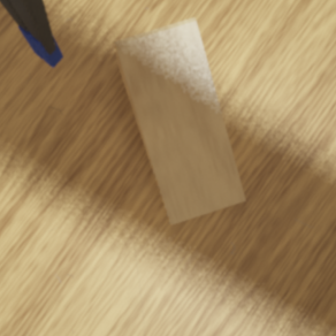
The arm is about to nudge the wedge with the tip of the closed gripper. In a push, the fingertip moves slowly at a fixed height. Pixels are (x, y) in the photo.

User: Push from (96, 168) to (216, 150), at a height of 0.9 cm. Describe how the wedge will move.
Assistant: It slides, and turns counterclockwise by about 40° (seen from above).

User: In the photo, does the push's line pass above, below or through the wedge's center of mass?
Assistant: Below it

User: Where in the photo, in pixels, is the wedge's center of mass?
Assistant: (173, 104)
